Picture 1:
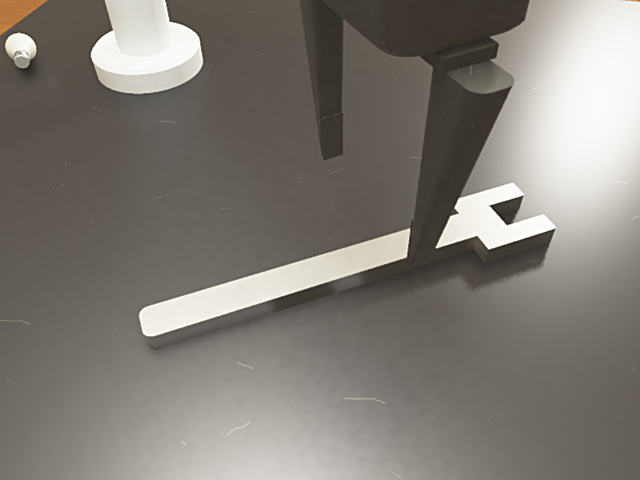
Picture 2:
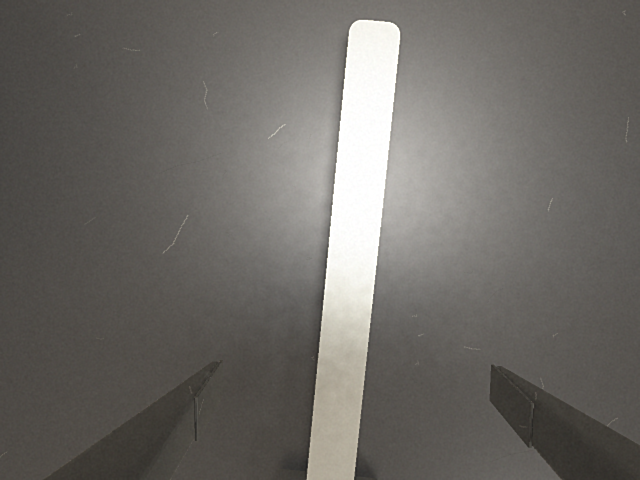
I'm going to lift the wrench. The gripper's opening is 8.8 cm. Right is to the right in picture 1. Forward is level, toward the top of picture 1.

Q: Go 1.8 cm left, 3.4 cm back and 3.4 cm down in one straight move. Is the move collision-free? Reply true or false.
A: true
